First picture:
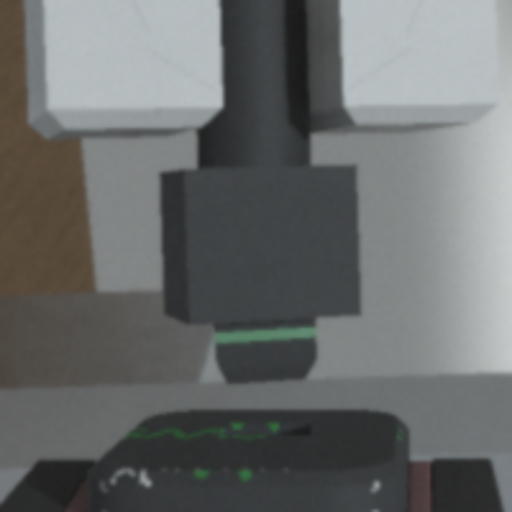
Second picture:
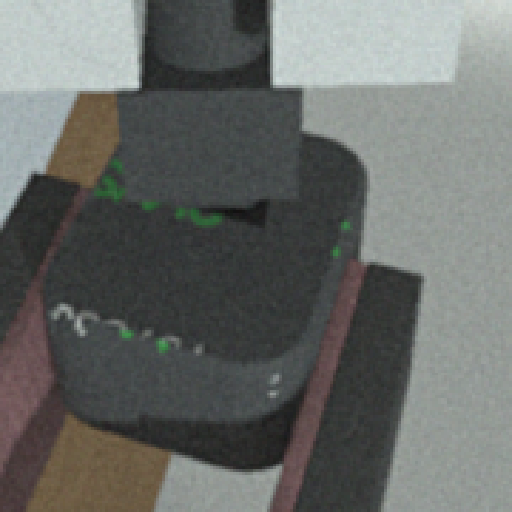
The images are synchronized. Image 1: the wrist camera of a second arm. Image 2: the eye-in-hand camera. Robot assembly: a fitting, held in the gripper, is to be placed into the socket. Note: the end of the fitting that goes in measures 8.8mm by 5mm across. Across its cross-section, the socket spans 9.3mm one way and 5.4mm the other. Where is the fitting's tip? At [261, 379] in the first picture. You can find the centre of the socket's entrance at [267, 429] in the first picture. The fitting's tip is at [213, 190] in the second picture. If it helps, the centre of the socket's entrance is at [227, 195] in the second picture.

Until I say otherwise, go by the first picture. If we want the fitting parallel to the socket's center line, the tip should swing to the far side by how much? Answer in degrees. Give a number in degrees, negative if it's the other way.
1
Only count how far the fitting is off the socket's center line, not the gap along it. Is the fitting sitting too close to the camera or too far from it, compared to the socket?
Too close
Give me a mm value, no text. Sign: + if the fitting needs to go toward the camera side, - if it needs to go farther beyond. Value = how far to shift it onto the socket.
-4.2
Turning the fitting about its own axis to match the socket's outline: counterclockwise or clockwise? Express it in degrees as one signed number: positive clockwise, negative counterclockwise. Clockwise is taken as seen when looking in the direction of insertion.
20
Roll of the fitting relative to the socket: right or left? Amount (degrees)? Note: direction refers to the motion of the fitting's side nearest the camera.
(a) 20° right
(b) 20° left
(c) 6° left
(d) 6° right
a
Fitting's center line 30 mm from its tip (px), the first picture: [250, 35]
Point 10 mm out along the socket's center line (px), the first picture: [266, 319]
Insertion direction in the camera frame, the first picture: [0.01, 1.00, 0.02]
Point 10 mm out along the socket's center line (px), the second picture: [228, 123]
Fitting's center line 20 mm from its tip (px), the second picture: [207, 24]
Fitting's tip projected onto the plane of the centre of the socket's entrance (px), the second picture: [213, 227]
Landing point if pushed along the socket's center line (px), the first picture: [262, 438]
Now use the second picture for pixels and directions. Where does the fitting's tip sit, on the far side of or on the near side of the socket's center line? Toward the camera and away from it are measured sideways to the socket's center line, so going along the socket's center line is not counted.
Near side
